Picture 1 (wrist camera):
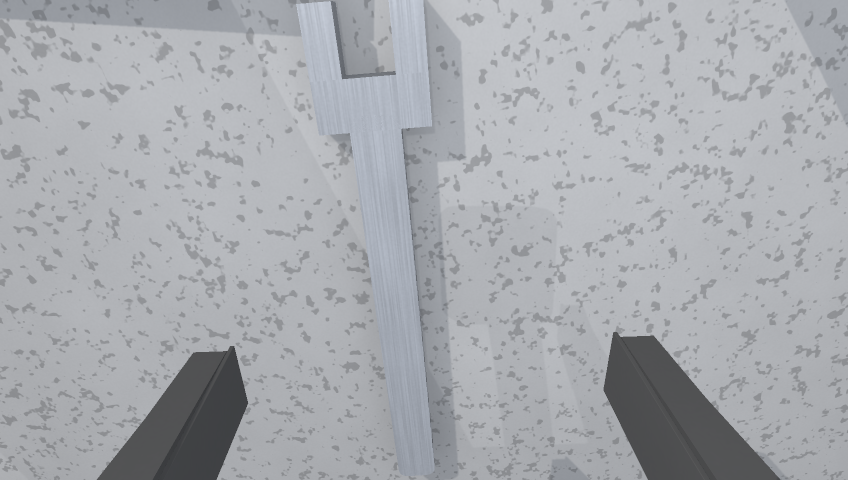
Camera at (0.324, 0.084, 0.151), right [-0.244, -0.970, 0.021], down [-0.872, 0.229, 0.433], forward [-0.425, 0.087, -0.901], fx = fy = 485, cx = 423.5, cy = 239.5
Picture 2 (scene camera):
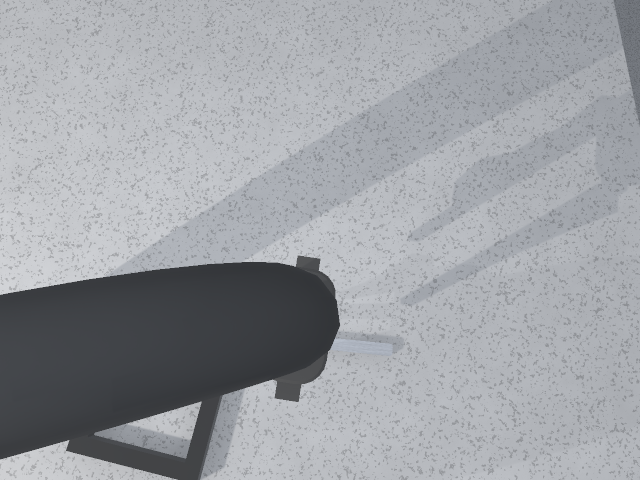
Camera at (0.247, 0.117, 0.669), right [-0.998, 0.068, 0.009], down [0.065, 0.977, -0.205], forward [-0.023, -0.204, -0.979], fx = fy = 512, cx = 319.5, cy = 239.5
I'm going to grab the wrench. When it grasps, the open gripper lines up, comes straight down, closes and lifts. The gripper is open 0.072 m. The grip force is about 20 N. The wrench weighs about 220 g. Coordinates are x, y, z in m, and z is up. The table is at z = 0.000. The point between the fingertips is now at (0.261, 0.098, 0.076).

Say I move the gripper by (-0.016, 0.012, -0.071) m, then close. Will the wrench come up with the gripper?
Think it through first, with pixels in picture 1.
Open fingertips: (293, 275) and (503, 268)
Their height above the table: 0.006 m
Way in: clear.
The fingers overlap it by 0.003 m from their tips.
Width at the pads: 0.015 m
Once gripped, the pads press on it head-on.
Weight: about 220 g
Center of mass: (393, 265), 0.002 m horizontally from the middle of where it's gripped
The pads can hold that.
Answer: Yes.
